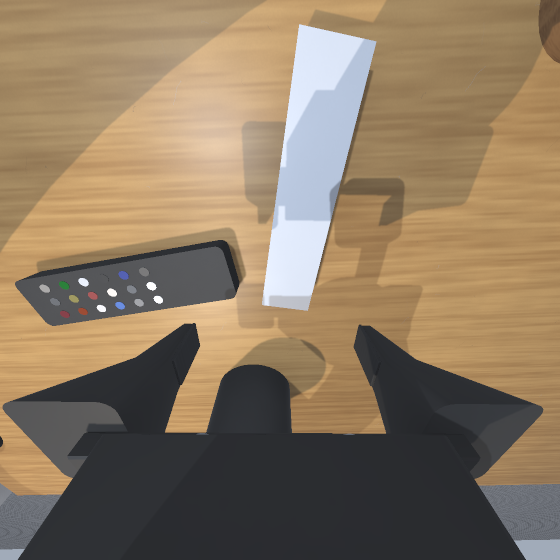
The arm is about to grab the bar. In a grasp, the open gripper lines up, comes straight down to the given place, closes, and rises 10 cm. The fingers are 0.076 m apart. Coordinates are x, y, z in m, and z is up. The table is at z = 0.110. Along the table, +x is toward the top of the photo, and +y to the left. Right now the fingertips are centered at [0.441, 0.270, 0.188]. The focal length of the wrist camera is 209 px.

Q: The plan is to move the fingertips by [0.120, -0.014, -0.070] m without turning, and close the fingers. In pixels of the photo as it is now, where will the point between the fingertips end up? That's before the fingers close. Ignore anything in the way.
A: [304, 66]

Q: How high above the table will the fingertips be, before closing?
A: 0.008 m

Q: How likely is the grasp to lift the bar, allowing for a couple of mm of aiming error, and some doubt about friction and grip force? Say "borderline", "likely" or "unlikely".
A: likely

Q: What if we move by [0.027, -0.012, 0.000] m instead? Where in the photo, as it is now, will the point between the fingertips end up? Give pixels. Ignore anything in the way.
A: [305, 286]

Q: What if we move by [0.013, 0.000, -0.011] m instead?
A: [277, 300]

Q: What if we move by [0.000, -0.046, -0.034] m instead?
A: [350, 297]

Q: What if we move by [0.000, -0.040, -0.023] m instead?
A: [347, 307]

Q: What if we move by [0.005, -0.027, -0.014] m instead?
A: [328, 309]

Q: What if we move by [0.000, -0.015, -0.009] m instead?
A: [305, 323]
